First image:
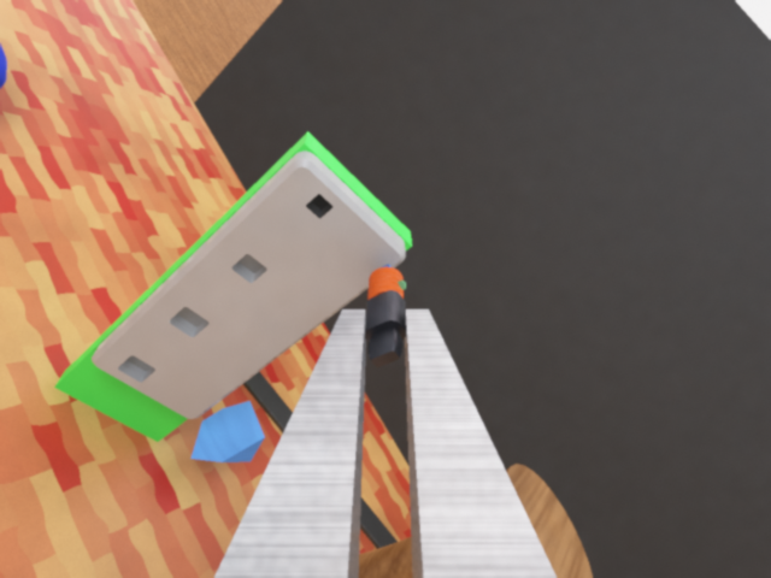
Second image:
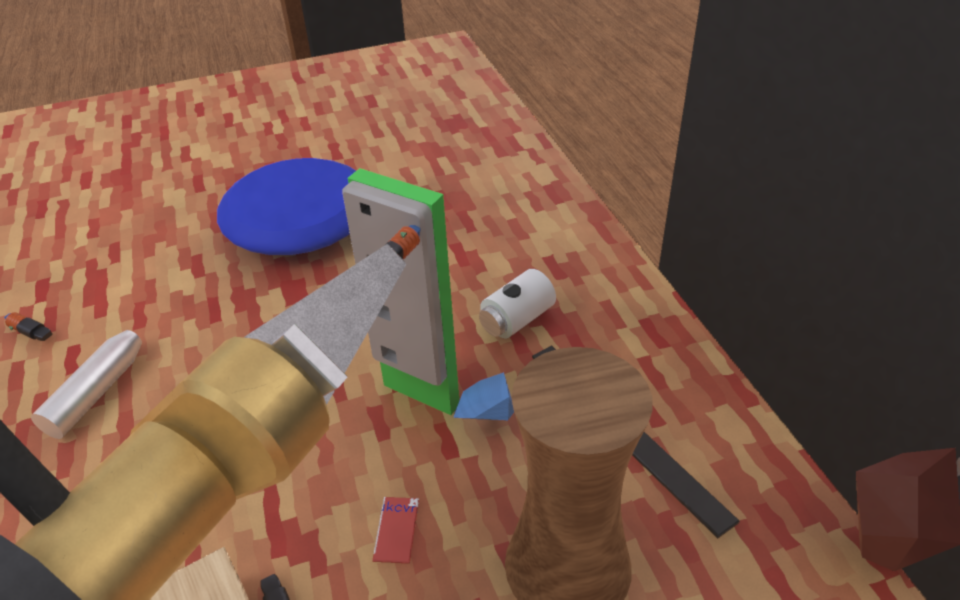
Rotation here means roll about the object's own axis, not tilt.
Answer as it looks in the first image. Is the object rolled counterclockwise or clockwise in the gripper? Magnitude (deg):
counterclockwise, 30 degrees
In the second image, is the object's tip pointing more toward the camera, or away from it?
away
